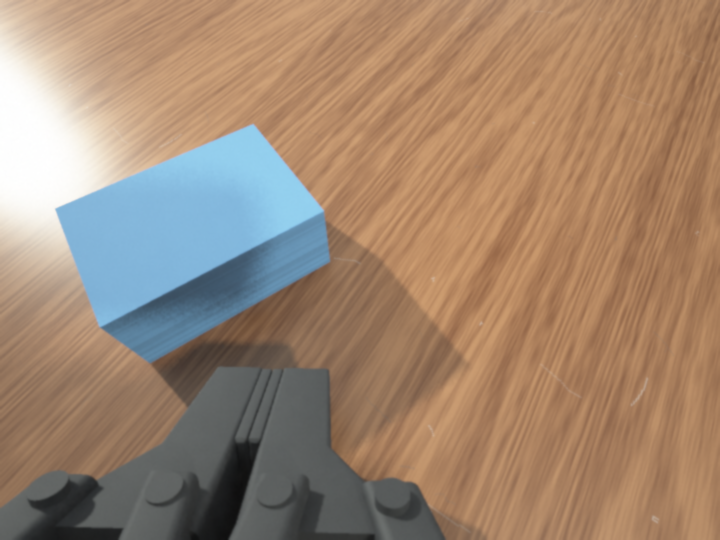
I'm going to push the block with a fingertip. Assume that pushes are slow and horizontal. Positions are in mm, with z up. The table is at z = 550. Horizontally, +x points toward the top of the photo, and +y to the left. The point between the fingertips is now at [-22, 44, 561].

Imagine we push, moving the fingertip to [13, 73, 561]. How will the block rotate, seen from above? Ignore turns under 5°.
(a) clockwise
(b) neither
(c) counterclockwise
a
